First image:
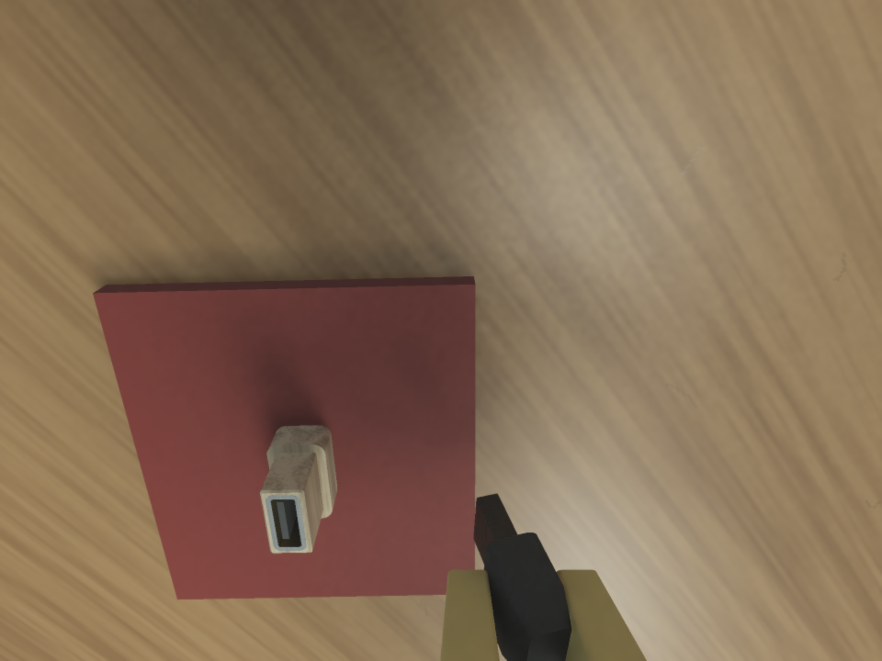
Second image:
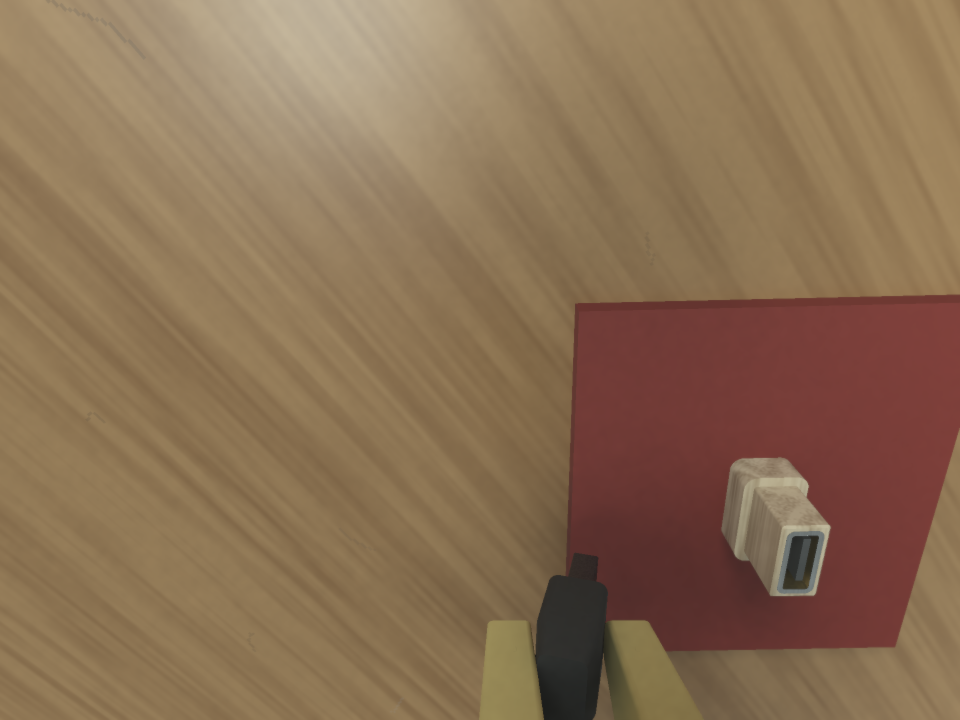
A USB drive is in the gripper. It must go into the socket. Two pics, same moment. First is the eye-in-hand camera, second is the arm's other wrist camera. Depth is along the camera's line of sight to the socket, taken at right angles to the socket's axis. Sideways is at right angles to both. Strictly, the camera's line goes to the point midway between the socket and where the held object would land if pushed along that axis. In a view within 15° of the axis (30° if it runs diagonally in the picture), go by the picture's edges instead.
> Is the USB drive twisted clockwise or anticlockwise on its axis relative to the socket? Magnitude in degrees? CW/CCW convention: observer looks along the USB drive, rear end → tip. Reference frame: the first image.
1.4° clockwise

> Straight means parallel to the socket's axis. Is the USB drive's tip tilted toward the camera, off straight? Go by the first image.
Yes.

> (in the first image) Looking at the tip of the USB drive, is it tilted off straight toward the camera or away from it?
Toward

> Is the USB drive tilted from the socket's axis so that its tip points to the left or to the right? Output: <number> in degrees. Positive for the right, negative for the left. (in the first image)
-16.8

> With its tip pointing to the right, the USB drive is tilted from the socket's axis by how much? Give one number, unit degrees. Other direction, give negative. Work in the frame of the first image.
-16.8

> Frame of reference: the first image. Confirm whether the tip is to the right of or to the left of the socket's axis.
right

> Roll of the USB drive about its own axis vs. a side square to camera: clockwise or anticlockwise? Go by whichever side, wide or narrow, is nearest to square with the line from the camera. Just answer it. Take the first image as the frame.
clockwise

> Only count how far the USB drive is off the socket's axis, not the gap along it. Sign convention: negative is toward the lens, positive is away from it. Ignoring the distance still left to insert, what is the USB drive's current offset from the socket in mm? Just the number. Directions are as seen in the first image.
-8.5
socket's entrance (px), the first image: [286, 523]
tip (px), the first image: [485, 515]
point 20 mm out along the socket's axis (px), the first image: [258, 605]
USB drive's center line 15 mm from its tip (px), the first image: [513, 580]
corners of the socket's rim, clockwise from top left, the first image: [270, 499], [294, 499], [302, 546], [278, 547]
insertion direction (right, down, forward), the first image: [0.00, -0.40, 0.92]
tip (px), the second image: [584, 582]
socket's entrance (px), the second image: [800, 562]
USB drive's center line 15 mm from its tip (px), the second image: [573, 633]
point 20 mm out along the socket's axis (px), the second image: [860, 648]
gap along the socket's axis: 1.5 mm
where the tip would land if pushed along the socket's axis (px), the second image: [583, 577]
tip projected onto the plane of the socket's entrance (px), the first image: [484, 510]

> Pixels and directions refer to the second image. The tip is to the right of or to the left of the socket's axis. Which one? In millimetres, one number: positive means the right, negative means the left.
-37.6
